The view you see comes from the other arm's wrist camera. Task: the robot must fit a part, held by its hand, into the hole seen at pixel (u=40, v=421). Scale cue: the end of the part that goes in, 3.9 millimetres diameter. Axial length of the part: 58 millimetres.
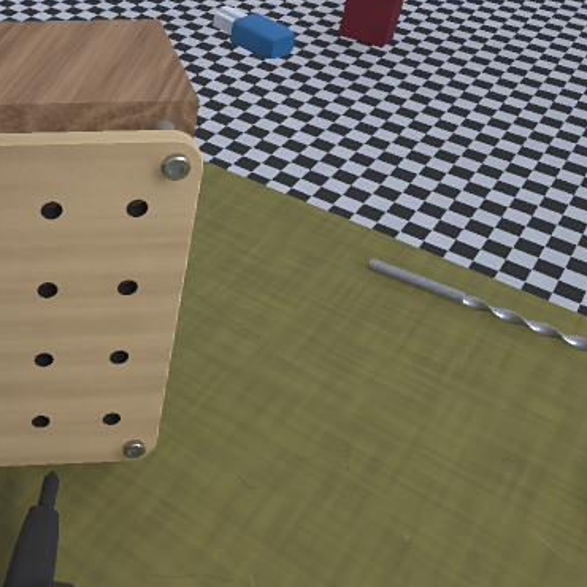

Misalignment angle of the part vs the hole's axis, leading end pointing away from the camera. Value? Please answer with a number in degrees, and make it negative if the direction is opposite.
5

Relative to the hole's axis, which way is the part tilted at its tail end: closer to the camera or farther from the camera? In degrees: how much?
closer, 5°

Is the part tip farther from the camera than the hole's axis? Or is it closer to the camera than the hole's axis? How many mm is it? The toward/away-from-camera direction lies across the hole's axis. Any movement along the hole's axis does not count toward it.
farther, 17.4 mm

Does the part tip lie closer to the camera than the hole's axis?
no

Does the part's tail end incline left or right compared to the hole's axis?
left
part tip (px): [53, 473]
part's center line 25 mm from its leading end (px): [33, 563]
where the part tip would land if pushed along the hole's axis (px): [52, 468]
